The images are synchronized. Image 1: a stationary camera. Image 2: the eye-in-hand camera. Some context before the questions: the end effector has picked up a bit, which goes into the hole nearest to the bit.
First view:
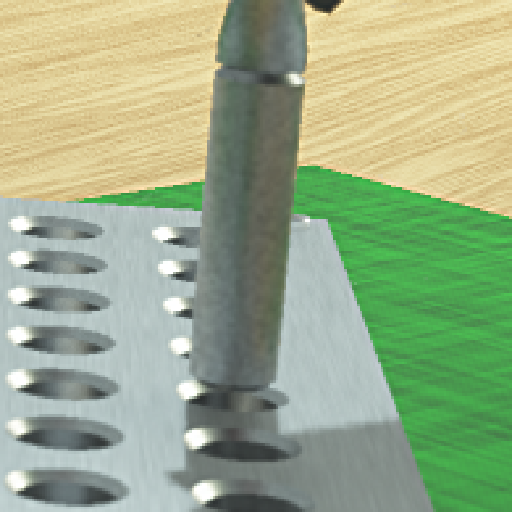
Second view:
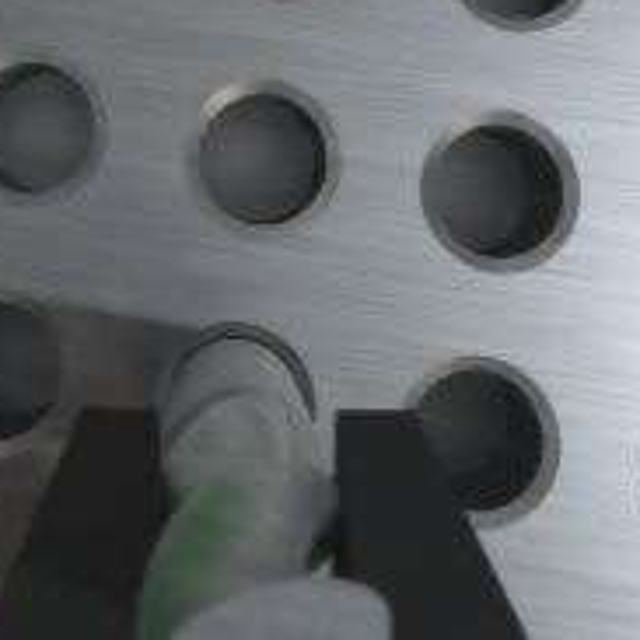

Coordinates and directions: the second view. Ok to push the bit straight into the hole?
Yes. It's lined up and straight, so guide it straight in.
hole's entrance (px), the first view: (232,395)
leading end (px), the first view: (231,382)
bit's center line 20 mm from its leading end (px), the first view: (245,232)
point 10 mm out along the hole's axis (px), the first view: (239,320)
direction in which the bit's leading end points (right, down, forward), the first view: [-0.09, 0.95, 0.29]
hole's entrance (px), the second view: (234,406)
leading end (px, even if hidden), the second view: (234,405)
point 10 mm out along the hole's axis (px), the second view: (236,420)
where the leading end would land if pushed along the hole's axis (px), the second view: (234,403)
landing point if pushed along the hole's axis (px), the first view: (230,395)

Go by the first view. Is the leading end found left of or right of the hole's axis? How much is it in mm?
0 mm

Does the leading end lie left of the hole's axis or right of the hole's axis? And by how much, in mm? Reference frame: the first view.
0 mm

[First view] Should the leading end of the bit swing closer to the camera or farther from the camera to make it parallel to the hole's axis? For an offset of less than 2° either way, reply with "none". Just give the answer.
none
